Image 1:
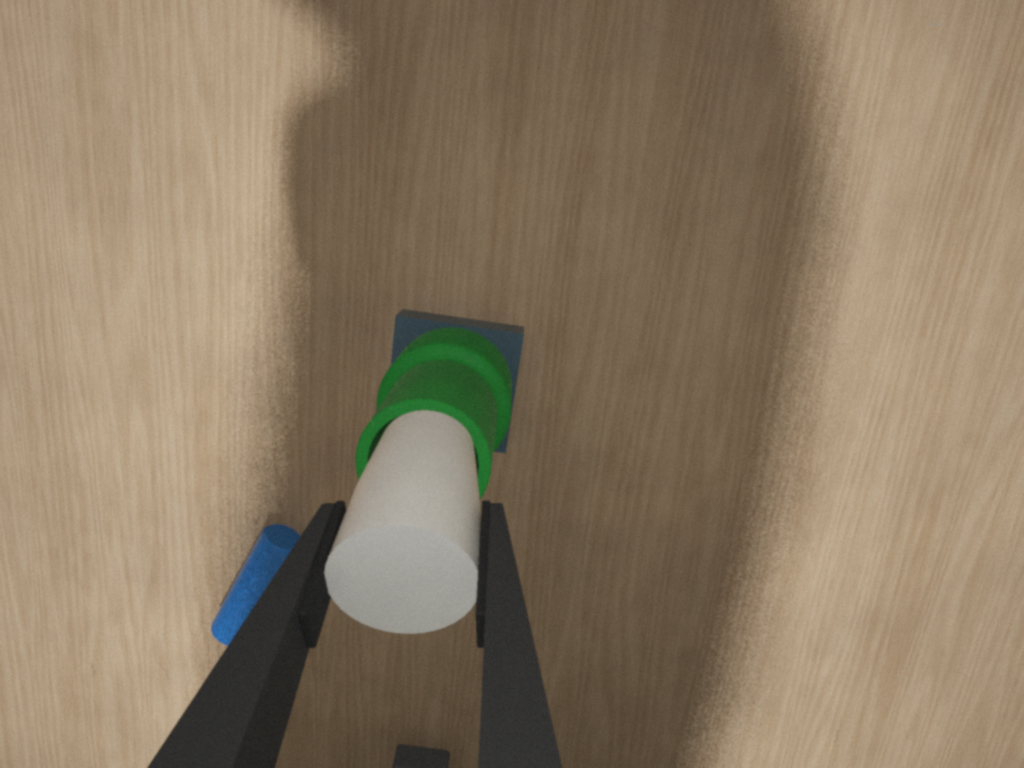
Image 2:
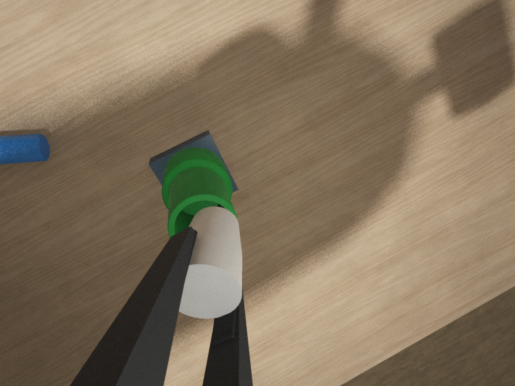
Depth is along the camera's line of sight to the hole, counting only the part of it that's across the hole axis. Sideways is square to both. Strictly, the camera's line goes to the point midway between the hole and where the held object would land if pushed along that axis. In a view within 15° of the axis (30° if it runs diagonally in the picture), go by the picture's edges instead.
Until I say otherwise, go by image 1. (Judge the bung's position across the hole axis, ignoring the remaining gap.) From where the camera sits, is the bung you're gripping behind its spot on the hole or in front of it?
In front
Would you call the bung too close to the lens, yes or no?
Yes
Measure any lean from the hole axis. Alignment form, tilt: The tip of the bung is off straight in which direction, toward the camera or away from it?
The tip is off straight by 14° toward the camera.
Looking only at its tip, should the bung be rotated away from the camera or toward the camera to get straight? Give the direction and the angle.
Away from the camera, 14°
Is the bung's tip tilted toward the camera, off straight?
Yes.
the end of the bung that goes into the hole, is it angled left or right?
left
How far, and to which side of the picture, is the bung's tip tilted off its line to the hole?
6° to the left
